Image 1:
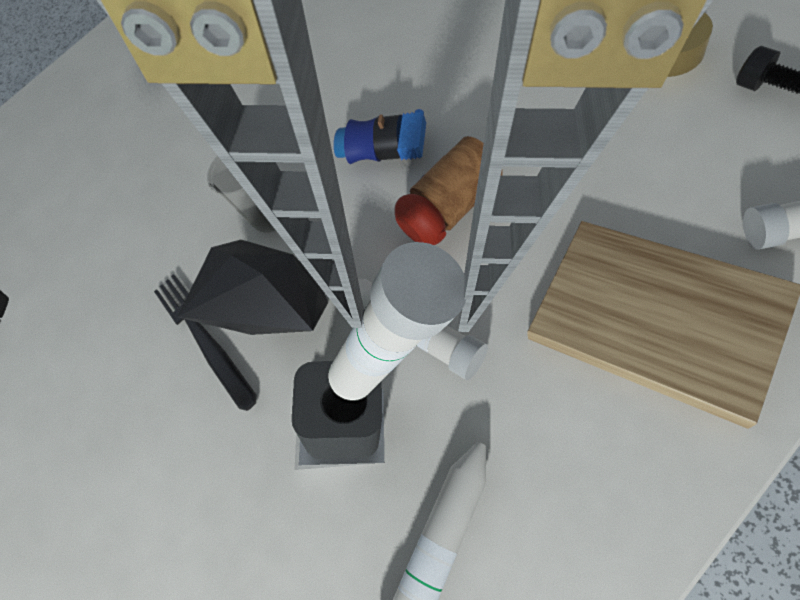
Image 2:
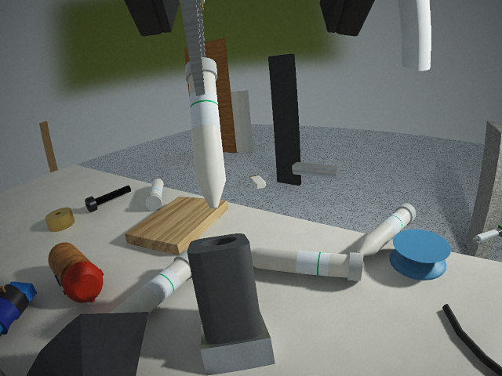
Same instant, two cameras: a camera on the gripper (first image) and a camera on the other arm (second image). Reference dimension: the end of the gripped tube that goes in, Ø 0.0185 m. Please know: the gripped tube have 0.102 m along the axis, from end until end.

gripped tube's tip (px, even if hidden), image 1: (343, 387)
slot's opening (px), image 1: (344, 399)
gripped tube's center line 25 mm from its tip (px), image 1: (356, 370)
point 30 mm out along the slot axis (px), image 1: (342, 379)
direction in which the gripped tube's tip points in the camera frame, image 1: [-0.29, 0.40, 0.87]
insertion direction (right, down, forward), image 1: [-0.06, 0.44, 0.90]
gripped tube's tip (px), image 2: (213, 208)
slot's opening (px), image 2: (218, 241)
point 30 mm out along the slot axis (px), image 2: (211, 192)
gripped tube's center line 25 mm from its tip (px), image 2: (209, 168)
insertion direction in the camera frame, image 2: [0.14, 0.99, 0.06]
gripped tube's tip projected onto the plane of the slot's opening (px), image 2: (219, 241)
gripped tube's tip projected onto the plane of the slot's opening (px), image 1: (345, 399)

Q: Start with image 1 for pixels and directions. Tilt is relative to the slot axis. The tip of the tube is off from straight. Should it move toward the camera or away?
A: toward

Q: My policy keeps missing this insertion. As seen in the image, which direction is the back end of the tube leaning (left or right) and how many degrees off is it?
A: Right, 13 degrees

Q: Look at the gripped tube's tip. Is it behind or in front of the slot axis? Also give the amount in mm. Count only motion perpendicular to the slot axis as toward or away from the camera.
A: 0.2 mm in front

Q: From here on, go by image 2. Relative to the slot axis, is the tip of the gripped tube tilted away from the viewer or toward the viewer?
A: toward
